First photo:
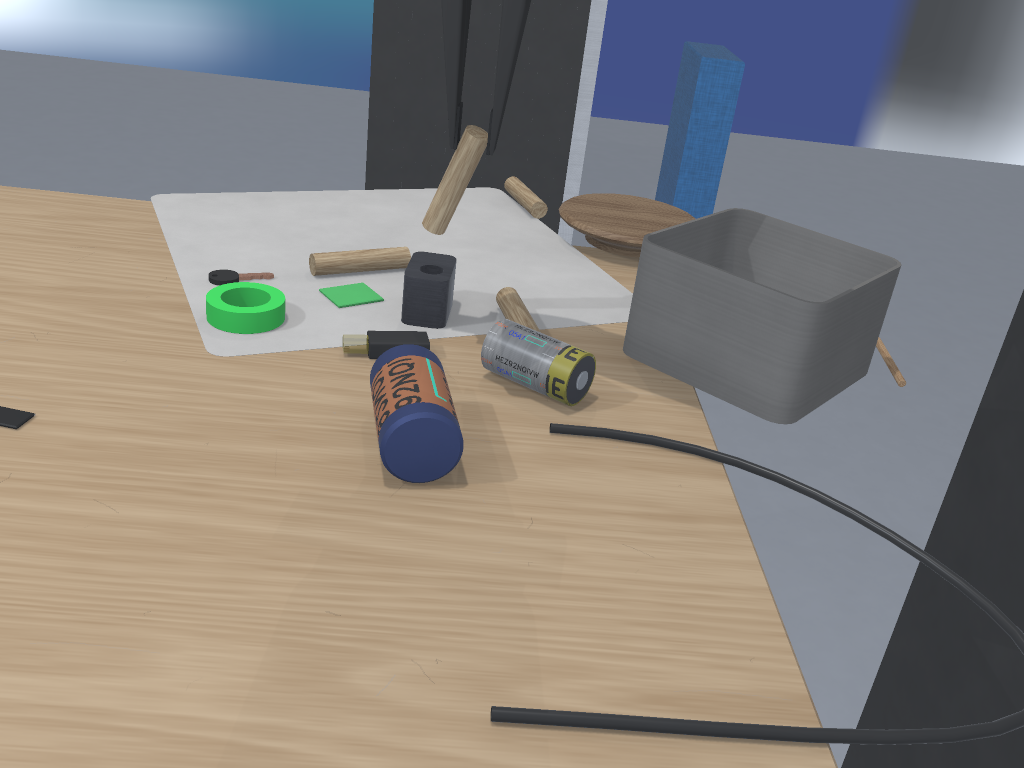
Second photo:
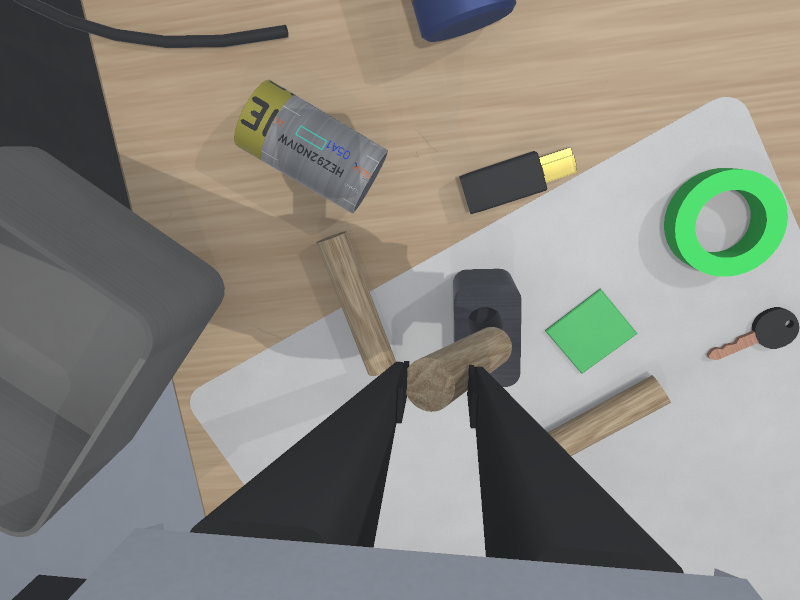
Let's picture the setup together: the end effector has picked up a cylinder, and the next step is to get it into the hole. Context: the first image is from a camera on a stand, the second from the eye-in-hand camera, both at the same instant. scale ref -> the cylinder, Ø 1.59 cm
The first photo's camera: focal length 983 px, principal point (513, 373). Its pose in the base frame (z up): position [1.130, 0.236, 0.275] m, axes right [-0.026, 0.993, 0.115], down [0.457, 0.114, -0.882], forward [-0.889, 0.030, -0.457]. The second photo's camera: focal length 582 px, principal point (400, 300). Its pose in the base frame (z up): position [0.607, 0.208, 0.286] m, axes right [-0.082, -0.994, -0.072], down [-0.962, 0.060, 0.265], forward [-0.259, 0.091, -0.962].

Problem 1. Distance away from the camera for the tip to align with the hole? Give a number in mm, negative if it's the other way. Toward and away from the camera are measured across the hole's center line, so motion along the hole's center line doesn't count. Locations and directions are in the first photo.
-0.1

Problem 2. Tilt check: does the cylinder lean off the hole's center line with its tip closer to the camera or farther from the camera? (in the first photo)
Farther

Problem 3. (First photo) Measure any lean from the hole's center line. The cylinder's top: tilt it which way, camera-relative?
Away from the camera.

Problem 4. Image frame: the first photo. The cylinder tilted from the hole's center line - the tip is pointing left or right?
Left

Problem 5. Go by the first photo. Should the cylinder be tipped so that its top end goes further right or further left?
left
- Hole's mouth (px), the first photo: (431, 269)
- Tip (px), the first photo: (433, 226)
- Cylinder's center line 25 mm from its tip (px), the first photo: (448, 195)
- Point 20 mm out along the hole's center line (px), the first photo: (434, 240)
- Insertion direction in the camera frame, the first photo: [-0.11, 0.88, 0.46]
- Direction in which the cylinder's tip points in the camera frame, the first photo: [-0.42, 0.69, 0.58]
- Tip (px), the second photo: (492, 346)
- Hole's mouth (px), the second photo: (484, 324)
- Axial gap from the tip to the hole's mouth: 29.4 mm
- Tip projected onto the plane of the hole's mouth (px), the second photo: (487, 324)
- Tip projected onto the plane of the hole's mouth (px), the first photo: (430, 269)
